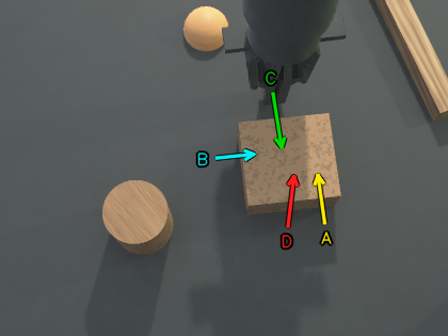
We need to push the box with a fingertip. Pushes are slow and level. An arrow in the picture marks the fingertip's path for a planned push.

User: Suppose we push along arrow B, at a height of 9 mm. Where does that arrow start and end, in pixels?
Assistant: From (216, 158) to (253, 154)

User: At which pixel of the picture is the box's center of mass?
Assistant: (287, 164)

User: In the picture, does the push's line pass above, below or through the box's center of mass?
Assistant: Above it

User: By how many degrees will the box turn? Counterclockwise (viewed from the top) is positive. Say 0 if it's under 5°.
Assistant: -6
